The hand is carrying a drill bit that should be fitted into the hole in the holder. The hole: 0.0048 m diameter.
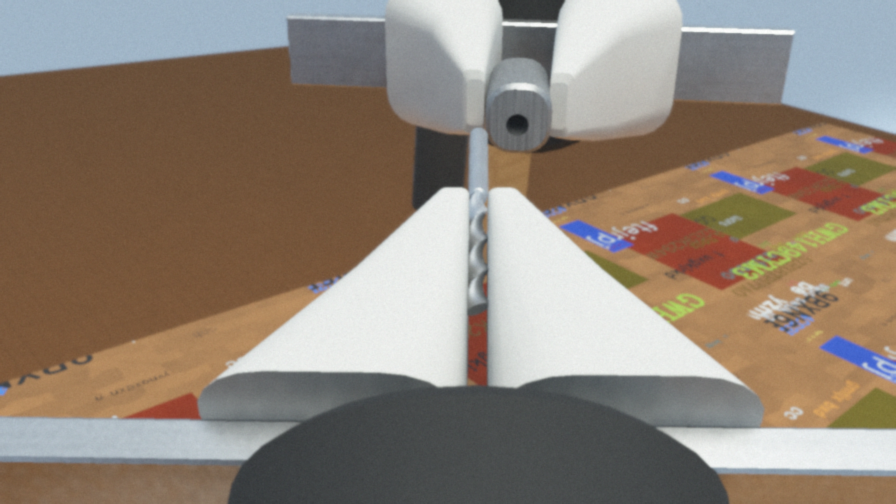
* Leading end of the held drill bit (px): (478, 135)
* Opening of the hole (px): (517, 125)
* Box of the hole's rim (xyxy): [506, 114, 528, 136]
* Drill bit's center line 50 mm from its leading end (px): (477, 276)
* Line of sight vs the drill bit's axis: 24 degrees
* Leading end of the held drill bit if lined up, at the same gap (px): (517, 142)
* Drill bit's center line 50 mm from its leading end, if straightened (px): (465, 244)
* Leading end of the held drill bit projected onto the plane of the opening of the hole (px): (480, 118)
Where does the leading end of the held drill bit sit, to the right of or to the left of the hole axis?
Left
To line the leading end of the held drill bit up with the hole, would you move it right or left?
Right
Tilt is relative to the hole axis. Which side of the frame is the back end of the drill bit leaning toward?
Right
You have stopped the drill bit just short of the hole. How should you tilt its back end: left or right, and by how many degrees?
Left, 2°
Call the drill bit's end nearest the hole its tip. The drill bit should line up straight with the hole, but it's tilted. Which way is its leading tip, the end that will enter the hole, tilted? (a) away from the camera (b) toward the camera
b
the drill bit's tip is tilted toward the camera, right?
yes
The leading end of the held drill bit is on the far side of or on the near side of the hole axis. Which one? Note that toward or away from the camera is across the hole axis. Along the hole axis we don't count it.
Near side
